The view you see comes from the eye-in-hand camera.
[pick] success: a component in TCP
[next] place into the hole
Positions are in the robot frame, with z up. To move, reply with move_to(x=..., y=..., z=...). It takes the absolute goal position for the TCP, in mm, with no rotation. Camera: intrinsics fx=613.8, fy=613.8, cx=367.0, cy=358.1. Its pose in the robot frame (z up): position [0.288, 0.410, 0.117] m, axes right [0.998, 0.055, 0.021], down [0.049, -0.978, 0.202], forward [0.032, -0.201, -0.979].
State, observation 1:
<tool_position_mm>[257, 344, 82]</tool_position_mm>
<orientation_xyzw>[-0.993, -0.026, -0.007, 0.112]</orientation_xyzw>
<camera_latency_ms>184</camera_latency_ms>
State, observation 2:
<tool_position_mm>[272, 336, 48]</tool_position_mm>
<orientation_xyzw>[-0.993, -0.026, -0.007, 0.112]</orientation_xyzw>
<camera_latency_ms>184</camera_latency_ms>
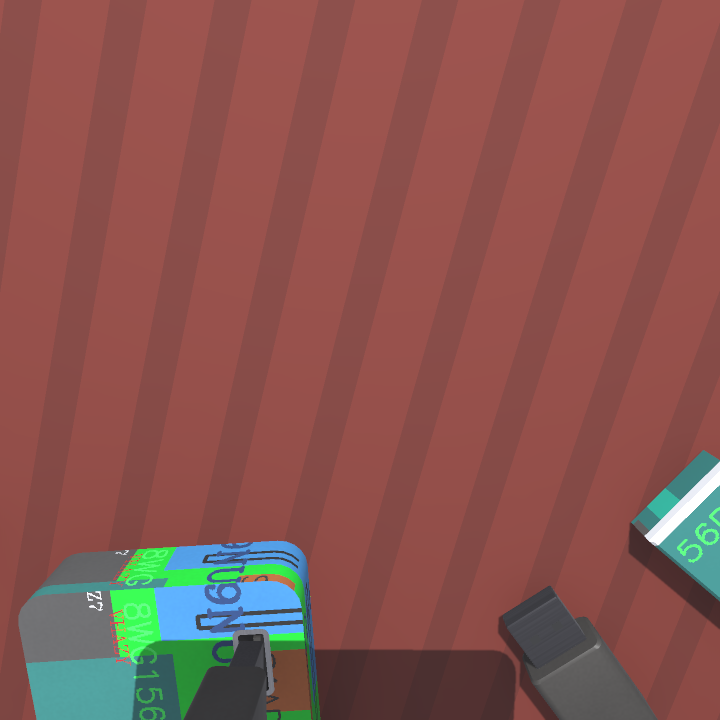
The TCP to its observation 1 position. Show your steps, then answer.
Now at [272, 336, 48]
Move by [-15, 8, 34]
x: 272 - 15 = 257
y: 336 + 8 = 344
z: 48 + 34 = 82
Answer: move_to(x=257, y=344, z=82)
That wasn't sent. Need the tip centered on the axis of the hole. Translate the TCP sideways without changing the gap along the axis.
move_to(x=272, y=336, z=48)
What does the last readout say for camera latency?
184 ms
